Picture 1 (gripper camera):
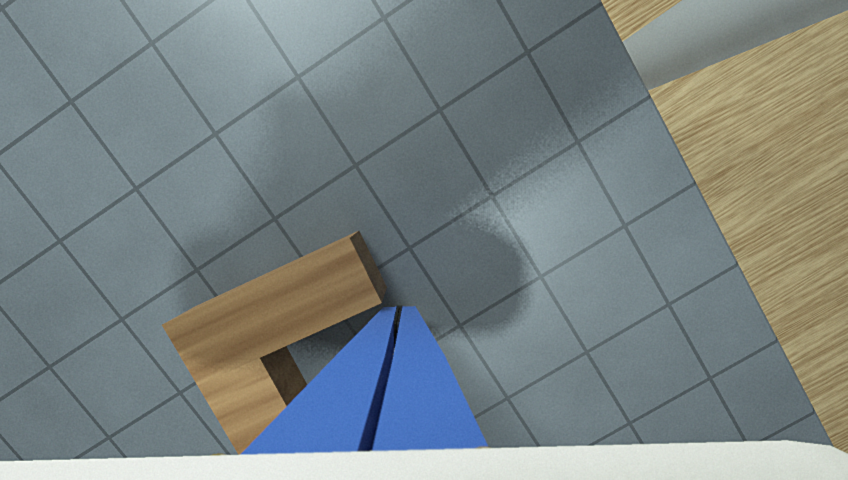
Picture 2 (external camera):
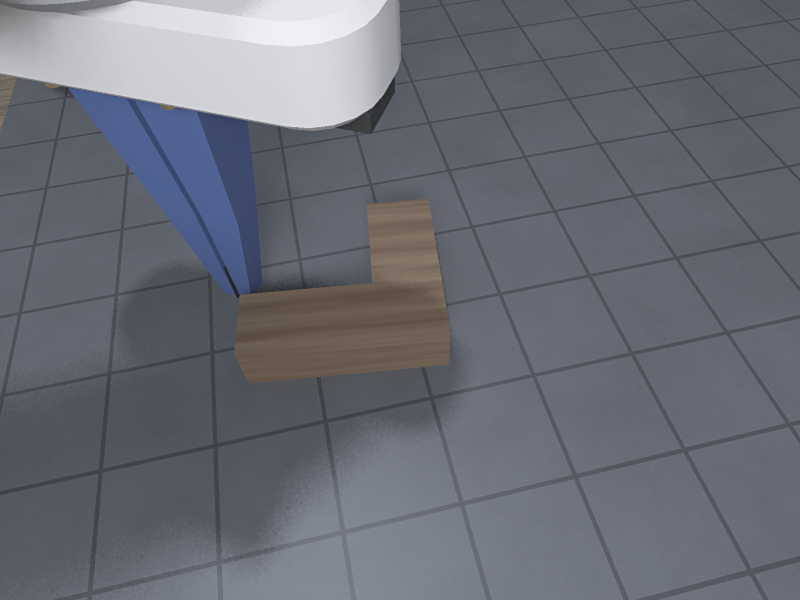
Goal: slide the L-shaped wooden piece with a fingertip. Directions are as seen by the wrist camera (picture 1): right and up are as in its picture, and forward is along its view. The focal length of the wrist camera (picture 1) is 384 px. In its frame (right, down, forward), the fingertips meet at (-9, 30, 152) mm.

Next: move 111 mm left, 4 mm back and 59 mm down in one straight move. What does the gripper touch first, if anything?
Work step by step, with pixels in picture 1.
Path of the gripper's tip: (400, 316) to (113, 469)
Height above the table: 11 mm to 23 mm
After 45 mm, a finger hits the L-shaped wooden piece at (277, 390).
Answer: The L-shaped wooden piece
